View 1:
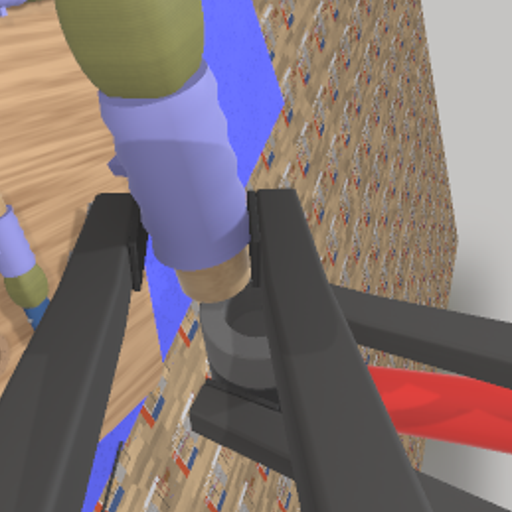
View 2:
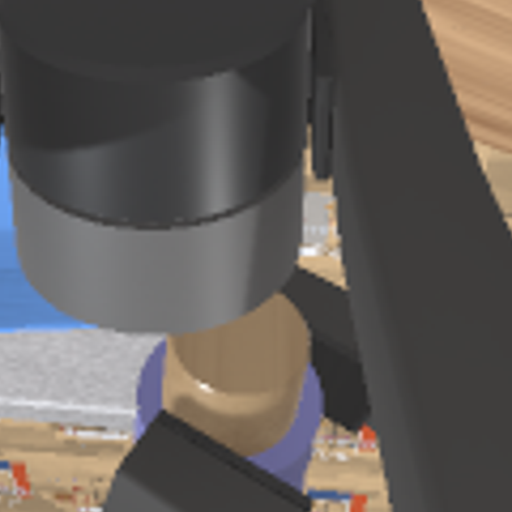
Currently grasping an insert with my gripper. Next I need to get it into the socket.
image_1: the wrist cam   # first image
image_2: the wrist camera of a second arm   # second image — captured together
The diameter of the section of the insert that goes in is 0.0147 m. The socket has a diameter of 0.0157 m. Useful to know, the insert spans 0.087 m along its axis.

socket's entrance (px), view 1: (257, 308)
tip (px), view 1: (216, 278)
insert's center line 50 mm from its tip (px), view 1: (143, 49)
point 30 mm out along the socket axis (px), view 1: (248, 214)
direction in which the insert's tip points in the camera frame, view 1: [0.21, 0.77, 0.61]
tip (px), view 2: (239, 335)
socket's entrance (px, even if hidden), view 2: (159, 236)
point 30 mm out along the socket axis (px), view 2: (165, 453)
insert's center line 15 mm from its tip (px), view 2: (227, 414)
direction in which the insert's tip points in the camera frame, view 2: [0.08, -0.71, -0.70]
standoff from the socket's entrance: 18 mm
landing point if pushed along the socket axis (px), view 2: (241, 204)
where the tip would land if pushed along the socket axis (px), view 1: (224, 328)

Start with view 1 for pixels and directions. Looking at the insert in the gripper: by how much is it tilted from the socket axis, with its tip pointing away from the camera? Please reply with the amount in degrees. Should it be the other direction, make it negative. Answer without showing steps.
-9

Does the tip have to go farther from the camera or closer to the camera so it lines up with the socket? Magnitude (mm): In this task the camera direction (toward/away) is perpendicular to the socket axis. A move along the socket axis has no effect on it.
farther, 4 mm

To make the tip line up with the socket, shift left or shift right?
right

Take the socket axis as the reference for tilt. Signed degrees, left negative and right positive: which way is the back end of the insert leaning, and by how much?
-7°

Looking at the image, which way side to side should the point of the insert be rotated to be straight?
Left

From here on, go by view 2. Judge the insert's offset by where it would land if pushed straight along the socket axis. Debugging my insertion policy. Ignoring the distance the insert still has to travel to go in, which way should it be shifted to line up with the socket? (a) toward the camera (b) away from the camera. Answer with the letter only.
a

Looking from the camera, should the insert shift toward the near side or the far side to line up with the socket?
Near side
